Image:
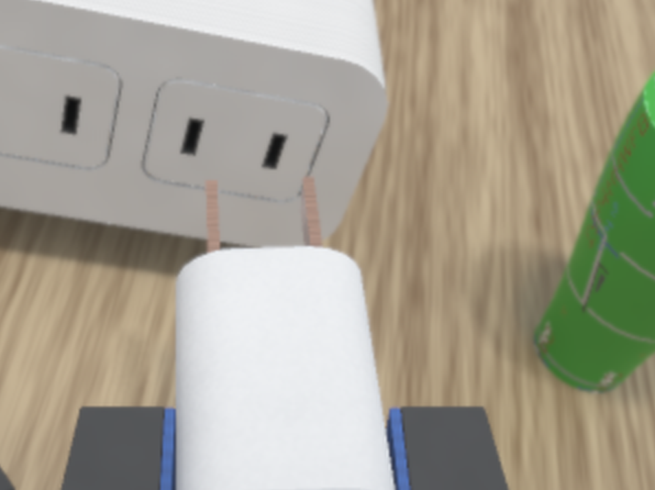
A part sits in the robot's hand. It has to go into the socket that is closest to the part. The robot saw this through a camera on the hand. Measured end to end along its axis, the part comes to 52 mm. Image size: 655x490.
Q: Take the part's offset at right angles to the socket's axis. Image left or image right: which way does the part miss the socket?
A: Image right
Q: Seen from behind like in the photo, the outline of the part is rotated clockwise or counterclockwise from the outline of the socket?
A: counterclockwise
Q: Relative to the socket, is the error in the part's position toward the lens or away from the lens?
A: Toward the lens
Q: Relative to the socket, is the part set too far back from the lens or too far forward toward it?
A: Too far forward toward the lens, 7.2 mm.
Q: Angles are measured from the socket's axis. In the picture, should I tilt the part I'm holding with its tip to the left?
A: No
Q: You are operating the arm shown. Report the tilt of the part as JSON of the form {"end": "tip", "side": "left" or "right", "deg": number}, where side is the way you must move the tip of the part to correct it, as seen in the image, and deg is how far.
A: {"end": "tip", "side": "right", "deg": 3}
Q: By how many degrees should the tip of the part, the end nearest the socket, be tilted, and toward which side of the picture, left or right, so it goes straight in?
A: 3° to the right
